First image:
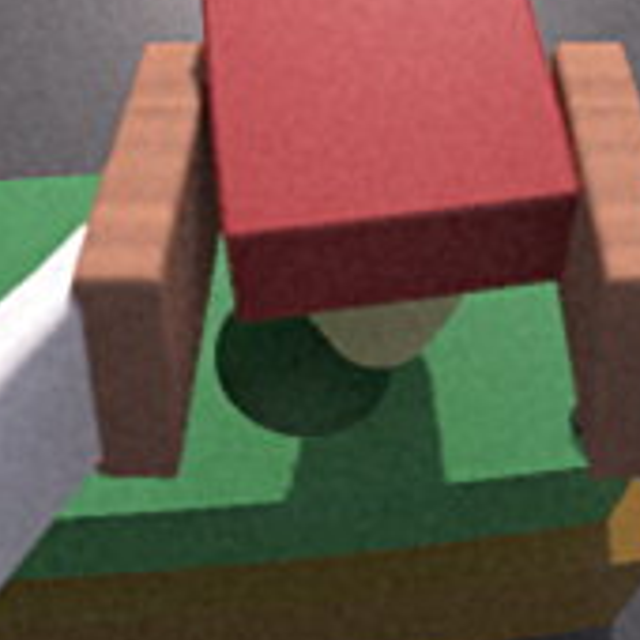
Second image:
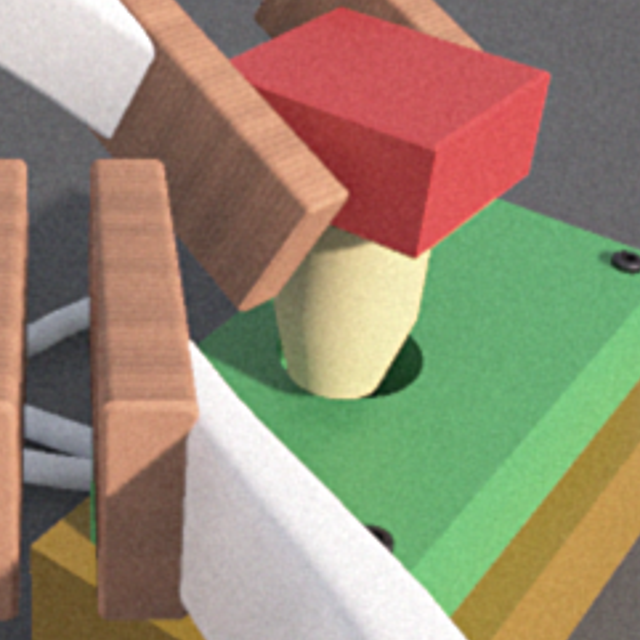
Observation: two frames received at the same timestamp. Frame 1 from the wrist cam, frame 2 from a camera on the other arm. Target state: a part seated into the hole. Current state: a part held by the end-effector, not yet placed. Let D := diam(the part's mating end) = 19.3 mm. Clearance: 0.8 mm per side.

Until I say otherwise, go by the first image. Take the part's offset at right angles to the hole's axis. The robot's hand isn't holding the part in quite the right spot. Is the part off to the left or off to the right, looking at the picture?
It's off to the right.

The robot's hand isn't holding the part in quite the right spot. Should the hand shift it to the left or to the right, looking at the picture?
It should shift it to the left.

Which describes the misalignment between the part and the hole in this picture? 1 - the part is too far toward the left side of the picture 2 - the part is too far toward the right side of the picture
2

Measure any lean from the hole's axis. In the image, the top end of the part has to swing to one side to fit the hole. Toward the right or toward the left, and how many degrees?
Toward the right, 4°

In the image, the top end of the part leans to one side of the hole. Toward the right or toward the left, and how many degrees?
Toward the left, 4°

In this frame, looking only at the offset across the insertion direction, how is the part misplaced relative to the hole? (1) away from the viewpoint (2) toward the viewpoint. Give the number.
1
